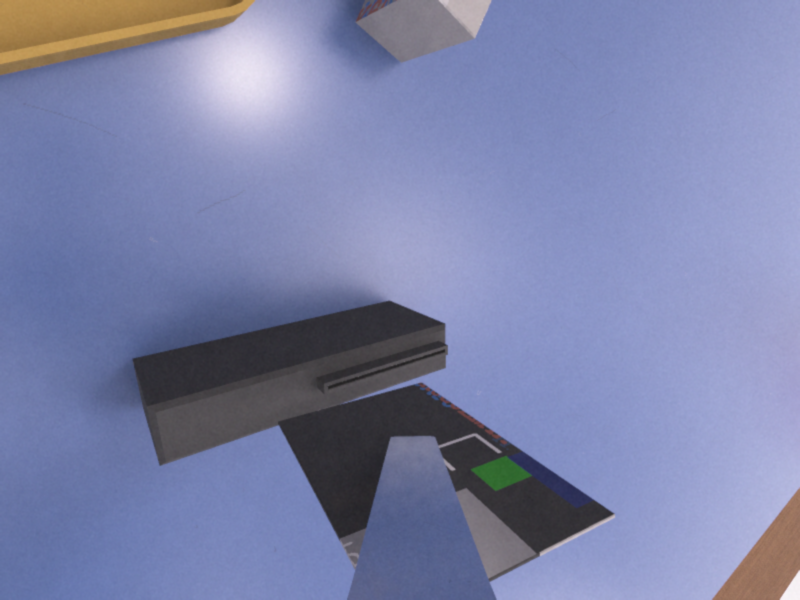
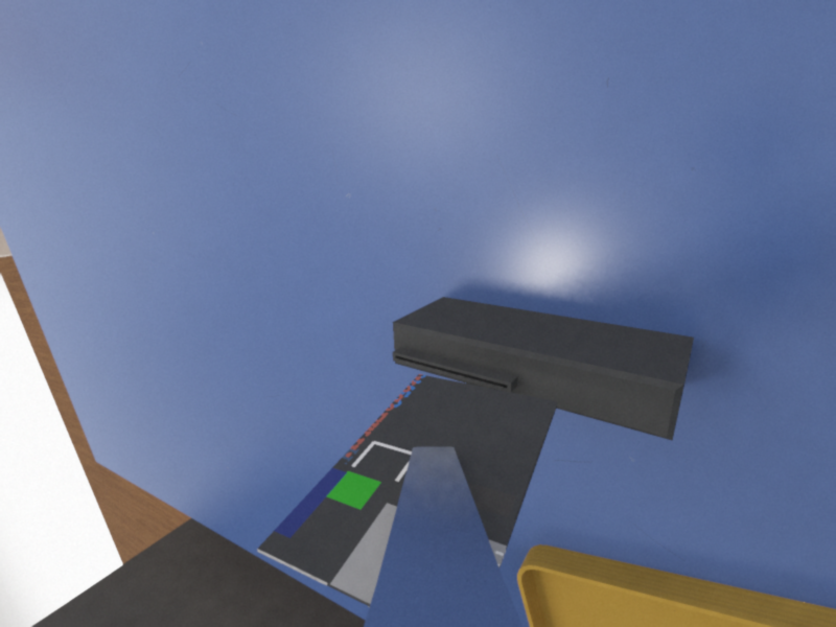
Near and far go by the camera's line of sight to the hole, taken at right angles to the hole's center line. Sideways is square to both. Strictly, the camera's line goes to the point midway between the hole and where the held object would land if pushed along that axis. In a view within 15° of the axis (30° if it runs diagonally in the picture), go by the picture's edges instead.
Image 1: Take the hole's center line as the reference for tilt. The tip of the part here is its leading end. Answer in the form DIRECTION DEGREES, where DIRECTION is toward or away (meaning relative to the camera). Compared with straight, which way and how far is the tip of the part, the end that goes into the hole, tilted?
away 8

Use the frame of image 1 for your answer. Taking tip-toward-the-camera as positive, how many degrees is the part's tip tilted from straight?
-8 degrees

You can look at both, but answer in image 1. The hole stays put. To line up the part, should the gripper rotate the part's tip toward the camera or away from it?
Rotate the tip 8° toward the camera.

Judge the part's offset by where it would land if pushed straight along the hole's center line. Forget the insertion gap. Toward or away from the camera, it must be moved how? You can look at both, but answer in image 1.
Away from the camera

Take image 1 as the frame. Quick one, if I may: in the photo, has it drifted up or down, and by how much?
Down, 18 mm

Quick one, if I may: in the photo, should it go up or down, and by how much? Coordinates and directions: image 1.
Up, 18 mm

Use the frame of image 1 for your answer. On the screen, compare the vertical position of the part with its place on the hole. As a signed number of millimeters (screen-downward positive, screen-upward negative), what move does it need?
-18 mm
